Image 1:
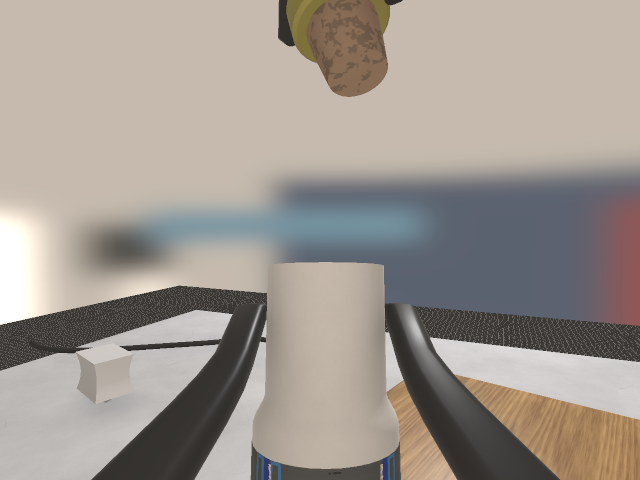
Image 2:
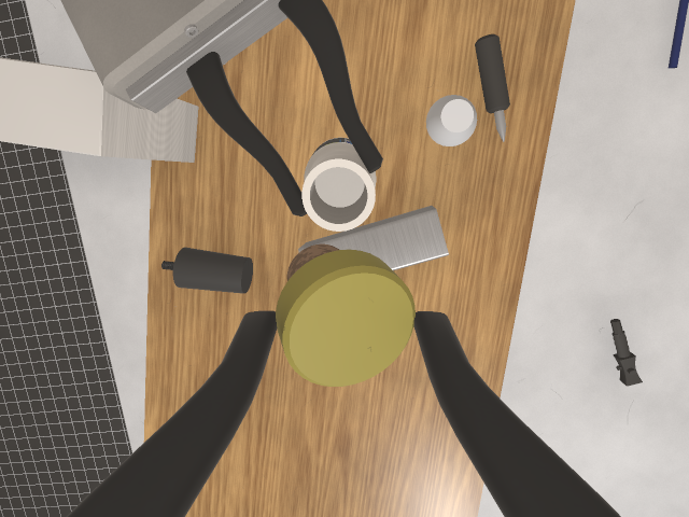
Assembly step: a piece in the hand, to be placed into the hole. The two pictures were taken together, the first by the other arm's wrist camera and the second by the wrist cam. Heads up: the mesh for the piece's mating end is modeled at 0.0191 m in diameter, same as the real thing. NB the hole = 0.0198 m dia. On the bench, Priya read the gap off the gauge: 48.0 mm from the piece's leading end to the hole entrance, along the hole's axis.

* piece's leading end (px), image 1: [358, 74]
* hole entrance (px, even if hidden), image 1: [325, 266]
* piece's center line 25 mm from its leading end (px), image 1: [334, 5]
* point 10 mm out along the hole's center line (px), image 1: [325, 221]
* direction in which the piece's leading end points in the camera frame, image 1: [0.23, 0.90, -0.36]
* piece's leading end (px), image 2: [318, 273]
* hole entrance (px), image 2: [338, 196]
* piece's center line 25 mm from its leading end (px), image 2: [352, 330]
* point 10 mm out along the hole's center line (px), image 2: [338, 202]
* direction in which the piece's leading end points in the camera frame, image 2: [-0.32, -0.38, 0.87]
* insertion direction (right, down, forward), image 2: [-0.01, -0.33, 0.94]
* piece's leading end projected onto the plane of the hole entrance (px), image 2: [327, 221]
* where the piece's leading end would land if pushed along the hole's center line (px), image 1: [360, 267]
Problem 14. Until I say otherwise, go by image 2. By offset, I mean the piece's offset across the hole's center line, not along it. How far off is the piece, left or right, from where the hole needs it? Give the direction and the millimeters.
4 mm left
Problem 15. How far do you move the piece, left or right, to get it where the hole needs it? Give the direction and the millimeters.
4 mm right
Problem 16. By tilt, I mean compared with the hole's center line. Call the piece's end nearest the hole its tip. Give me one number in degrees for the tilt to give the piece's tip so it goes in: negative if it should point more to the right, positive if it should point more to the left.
-18°
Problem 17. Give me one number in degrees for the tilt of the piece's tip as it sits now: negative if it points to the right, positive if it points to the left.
+18°
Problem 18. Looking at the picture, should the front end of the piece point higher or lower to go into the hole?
lower
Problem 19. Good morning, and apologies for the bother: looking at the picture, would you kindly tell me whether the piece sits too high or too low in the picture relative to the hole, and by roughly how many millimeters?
Too low, by 9 mm
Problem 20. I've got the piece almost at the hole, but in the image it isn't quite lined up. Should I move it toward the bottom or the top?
top
